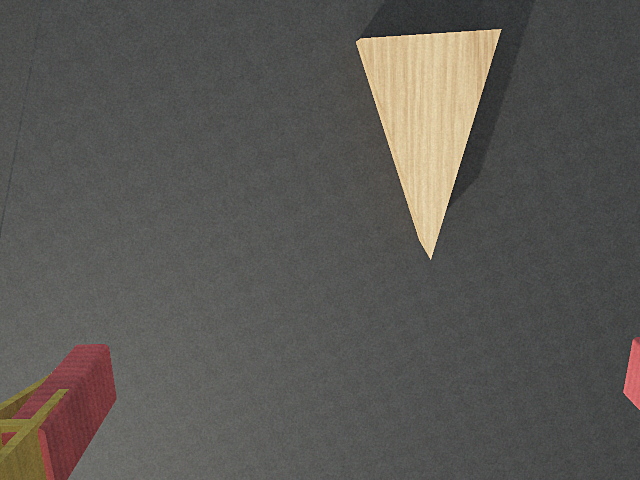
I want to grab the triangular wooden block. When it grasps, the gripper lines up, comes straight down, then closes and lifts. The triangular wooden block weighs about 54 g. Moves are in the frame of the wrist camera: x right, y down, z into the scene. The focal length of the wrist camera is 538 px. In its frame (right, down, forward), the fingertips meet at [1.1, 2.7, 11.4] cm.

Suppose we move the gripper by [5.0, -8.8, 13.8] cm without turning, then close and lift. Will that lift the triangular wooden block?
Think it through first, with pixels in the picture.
Open fingertips: [333, 113] and [565, 110]
Their height above the table: 1.3 cm
Way in: clear.
The fingers overlap it by 1.8 cm from their tips.
Width at the pads: 4.2 cm
Once gripped, the pads press on it about 15° from head-on.
Weight: about 54 g
Center of mass: [424, 112], 0.1 cm horizontally from the middle of where it's gripped
The pads can hold that.
Answer: Yes.

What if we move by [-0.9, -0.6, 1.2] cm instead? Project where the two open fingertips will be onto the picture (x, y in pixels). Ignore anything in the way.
[96, 335] and [560, 329]

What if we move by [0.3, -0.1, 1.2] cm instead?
[145, 353] and [611, 347]
